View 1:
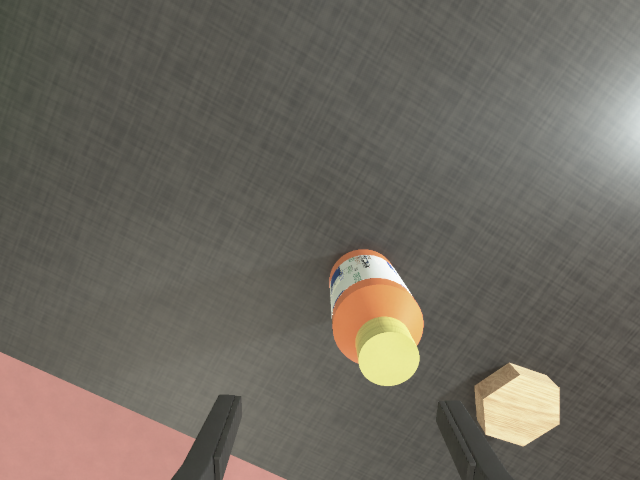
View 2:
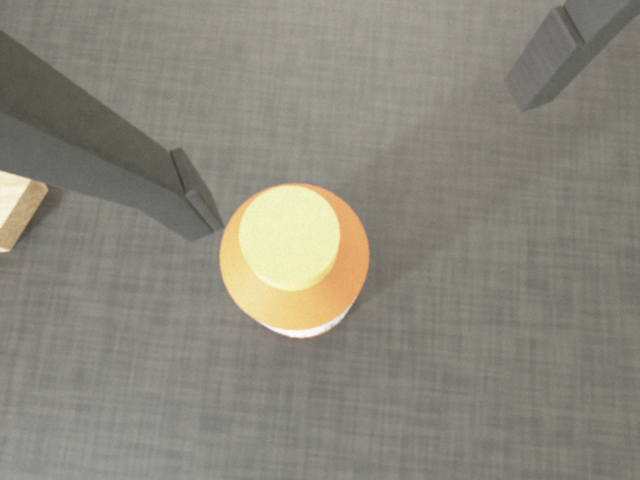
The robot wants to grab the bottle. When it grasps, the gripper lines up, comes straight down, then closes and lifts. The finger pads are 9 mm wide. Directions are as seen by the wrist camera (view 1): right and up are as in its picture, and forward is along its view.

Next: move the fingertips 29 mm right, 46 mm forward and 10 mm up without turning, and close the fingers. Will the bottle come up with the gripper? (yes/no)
yes

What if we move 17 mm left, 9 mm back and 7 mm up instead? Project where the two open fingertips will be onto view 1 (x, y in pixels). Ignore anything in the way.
[189, 398] and [398, 403]

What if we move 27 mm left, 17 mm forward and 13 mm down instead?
[189, 415] and [361, 419]

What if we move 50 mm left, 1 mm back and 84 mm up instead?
[111, 189] and [308, 195]

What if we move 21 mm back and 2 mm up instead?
[226, 431] and [459, 437]

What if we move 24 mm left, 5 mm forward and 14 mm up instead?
[186, 364] and [373, 369]

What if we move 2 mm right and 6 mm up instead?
[246, 390] and [440, 395]
